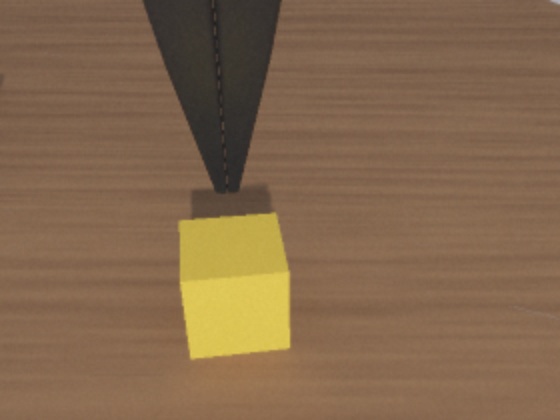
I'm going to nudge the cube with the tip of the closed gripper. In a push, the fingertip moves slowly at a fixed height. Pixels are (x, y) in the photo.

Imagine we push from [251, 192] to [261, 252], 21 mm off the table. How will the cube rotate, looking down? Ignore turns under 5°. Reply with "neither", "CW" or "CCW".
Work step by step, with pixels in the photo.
In the photo, it goes mostly down.
The center of mass is at [234, 284]. Projected to the push's height, it's at [232, 260].
The push's line passes right of the center of mass.
Pushing down, right of the center of mass, turns it clockwise.
Answer: CW
